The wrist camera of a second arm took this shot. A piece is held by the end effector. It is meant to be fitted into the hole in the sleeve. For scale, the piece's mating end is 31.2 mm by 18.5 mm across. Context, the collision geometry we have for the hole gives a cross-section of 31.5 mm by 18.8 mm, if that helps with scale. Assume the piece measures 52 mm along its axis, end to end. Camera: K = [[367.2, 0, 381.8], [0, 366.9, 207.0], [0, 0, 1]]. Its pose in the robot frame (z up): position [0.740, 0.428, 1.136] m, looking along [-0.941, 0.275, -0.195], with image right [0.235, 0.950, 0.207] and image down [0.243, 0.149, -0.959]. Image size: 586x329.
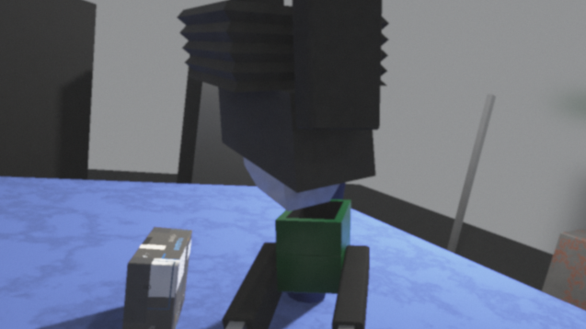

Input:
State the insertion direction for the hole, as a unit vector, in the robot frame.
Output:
[0.00, 0.18, -0.98]
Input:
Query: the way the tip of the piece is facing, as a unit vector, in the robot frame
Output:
[-0.16, 0.22, -0.96]
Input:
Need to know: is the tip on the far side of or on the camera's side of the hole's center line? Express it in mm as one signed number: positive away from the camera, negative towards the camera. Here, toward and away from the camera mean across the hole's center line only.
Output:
-32.6
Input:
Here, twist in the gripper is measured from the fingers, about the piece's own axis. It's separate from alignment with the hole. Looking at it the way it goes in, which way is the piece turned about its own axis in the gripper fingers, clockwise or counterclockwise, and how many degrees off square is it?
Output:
7° counterclockwise
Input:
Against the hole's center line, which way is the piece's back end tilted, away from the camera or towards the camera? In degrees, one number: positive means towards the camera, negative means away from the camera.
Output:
9
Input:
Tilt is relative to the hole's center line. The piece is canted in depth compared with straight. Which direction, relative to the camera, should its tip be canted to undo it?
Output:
Toward the camera
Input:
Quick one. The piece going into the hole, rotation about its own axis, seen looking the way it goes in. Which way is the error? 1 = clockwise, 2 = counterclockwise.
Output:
2
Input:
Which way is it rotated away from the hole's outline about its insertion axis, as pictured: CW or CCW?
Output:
CCW
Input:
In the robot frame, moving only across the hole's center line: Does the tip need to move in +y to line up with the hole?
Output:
Yes
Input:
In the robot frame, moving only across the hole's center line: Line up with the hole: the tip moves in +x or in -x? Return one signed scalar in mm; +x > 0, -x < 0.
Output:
-32.2
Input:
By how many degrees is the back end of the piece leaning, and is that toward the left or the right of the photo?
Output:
2°, toward the left.
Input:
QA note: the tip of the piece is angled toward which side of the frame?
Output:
Right
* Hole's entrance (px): (317, 208)
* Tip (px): (292, 194)
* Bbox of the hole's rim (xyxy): [285, 199, 343, 219]
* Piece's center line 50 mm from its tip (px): (280, 22)
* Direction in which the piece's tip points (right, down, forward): [-0.03, 0.92, 0.40]
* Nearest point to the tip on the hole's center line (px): (317, 177)
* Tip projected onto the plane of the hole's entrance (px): (293, 233)
